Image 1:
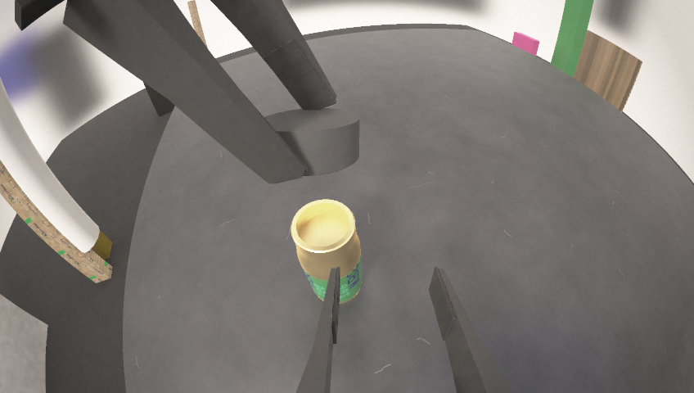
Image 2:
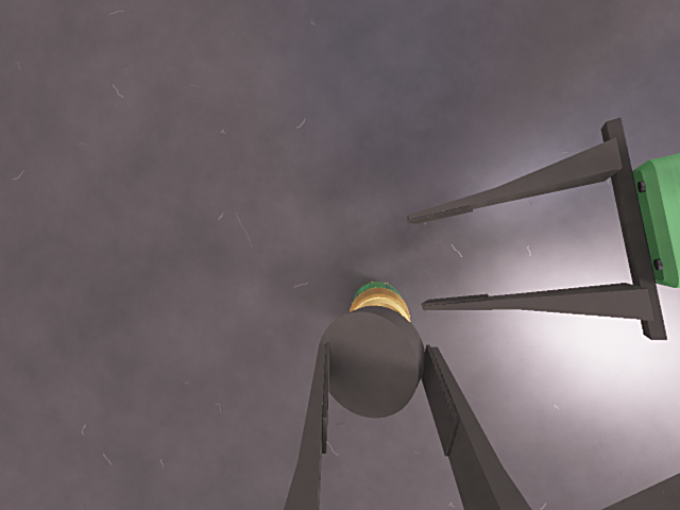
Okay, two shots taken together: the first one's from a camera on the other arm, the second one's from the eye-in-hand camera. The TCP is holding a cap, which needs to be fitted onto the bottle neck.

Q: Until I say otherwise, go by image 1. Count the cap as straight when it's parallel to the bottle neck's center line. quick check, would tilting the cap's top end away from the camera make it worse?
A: yes
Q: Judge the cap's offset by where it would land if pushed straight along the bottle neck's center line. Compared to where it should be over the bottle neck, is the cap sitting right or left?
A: right
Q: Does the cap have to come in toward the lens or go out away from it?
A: in
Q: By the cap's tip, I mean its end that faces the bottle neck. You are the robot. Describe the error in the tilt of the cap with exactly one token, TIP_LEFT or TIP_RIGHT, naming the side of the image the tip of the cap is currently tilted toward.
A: TIP_LEFT
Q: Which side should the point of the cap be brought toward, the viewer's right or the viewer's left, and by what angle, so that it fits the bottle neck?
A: The viewer's right, 8°
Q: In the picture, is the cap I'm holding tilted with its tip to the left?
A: Yes
